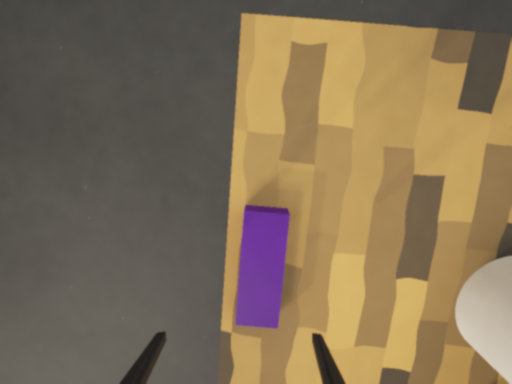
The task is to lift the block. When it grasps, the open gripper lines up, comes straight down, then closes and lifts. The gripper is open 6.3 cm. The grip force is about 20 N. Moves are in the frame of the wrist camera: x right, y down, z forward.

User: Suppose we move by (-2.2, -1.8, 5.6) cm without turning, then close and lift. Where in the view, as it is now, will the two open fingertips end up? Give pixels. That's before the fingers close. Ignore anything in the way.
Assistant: (157, 264) and (258, 264)

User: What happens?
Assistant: A finger hits the block on the way in.
